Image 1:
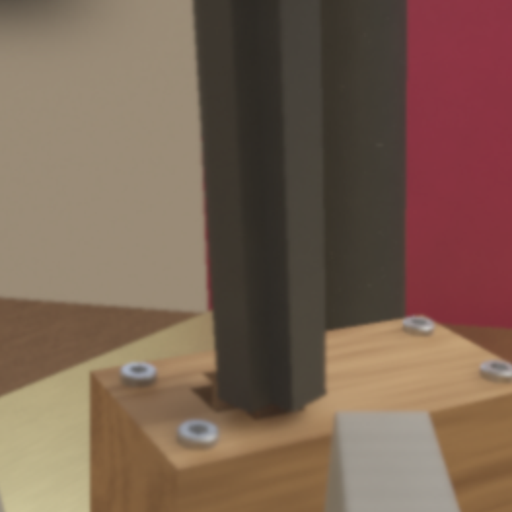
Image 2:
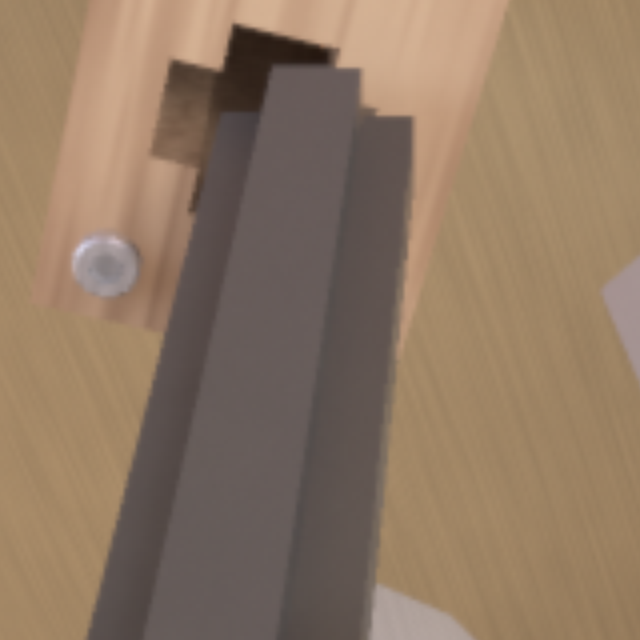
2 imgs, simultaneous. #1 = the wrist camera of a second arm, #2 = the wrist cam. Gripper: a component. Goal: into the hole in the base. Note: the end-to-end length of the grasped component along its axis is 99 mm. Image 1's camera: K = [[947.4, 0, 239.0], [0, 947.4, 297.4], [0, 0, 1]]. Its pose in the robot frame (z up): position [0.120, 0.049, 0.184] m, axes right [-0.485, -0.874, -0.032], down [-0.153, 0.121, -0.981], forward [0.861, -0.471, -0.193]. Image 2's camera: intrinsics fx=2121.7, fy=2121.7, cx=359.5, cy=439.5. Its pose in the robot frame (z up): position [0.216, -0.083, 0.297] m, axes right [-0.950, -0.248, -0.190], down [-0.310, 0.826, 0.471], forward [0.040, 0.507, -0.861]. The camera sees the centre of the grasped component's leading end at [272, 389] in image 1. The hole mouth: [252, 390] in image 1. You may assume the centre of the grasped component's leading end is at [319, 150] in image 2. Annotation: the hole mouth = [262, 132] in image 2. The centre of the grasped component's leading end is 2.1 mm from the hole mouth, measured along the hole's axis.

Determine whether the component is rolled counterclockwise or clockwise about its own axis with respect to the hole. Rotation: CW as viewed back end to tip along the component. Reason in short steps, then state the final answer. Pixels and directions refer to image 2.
Across its tip, its midline runs from [229, 147] to [408, 153]
Matched to the hole, that would run from [231, 128] to [405, 172]
So it's rolled about 14° counterclockwise
Answer: Counterclockwise
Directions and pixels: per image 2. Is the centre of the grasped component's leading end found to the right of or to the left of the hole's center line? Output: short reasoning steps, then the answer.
Tip at [319, 150], hole at [262, 132]
Gap along the axis ≈ 2.1 mm
Pushed straight in, it lands at [319, 139]
Its miss has a component of 57.7 px right
Scale that way ≈ 12.75 px/mm
Offset = 57.7 / 12.75 = 4.5 mm
Answer: Right
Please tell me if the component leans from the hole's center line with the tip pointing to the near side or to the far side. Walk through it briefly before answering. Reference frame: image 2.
If it were straight, the component would be seen about 24° from end-on
It's seen about 29° from end-on
Its back end leans 29 - 24 = 5° to the far side, so its tip points to the near side
Answer: Near side
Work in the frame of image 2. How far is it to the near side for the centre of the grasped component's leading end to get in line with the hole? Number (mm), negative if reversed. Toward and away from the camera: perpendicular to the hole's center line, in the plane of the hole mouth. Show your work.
Image 2: tip at [319, 150], hole at [262, 132]
Image 1: tip at [272, 389], hole at [252, 390]
Let g be the gap along the axis, d the offset away from image 2's camera, and s the offset to the right in image 2
s ≈ 4.5 mm
In image 2 it looks 0.8 mm out along the axis: 0.4 g + 0.92 d - 0.03 s = 0.8
In image 1 it looks 0.4 mm out along the axis: 0.9 g - 0.28 d - 0.34 s = 0.4
Solving: g = 2.2 mm, d = 0.1 mm
Answer: 0.1
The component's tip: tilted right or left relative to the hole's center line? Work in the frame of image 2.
Right
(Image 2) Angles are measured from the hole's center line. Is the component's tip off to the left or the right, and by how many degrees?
The right, 3°
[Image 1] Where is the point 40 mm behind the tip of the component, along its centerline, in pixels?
[260, 109]
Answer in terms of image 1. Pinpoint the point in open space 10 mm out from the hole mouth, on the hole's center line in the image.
[256, 328]
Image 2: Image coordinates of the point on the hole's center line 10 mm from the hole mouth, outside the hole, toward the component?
[256, 186]
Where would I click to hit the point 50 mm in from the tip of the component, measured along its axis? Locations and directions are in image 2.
[247, 563]
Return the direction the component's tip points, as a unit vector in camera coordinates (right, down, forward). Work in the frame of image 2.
[0.07, -0.60, 0.80]
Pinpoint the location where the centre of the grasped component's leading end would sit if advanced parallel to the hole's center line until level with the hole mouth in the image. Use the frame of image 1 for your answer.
[271, 403]
